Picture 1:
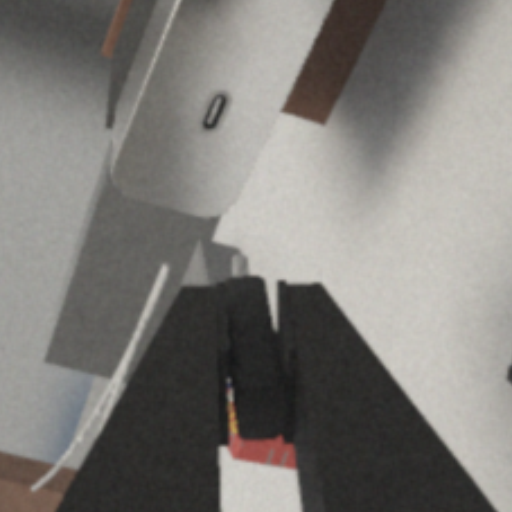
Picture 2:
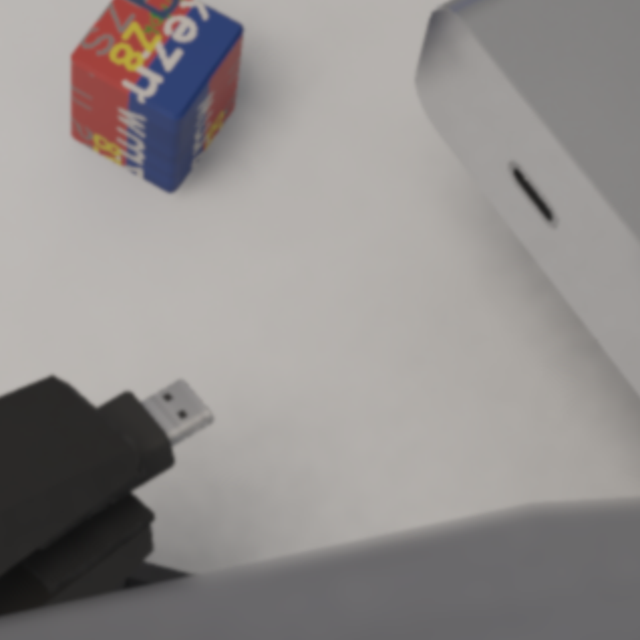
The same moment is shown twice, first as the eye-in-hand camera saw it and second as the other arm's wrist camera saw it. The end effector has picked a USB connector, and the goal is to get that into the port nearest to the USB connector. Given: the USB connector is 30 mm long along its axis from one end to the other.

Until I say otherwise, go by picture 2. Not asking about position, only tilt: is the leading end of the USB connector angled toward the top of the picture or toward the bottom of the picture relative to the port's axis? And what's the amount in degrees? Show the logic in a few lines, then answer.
Leading end at (198, 399)
10 mm back along its center line: (132, 438)
If it were straight, that would be at (132, 436)
The difference has a component of 1.4 px toward the bottom of the picture
At about 7.98 px/mm, that's 1.4 / 7.98 = 0.2 mm
Its back end leans asin(0.2 / 10) = 1° that way, so its leading end points toward the top of the picture
Final answer: 1° up

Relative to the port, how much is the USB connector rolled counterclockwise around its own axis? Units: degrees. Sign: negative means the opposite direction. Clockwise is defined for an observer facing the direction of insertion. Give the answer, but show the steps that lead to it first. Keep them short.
Across its leading end, its midline runs from (181, 380) to (215, 418)
Matched to the port, that would run from (180, 374) to (215, 425)
So it's rolled about 22° counterclockwise
Final answer: 22
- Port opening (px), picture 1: (214, 112)
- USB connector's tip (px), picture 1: (239, 273)
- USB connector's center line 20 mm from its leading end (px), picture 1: (252, 360)
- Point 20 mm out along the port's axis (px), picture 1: (221, 163)
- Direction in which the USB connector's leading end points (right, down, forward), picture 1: [-0.08, -0.39, 0.92]
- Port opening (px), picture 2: (533, 194)
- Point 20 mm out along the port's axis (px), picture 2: (413, 262)
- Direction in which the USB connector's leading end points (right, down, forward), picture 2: [0.85, -0.44, 0.28]
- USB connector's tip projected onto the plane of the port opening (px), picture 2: (541, 205)
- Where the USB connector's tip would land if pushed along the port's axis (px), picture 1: (217, 104)
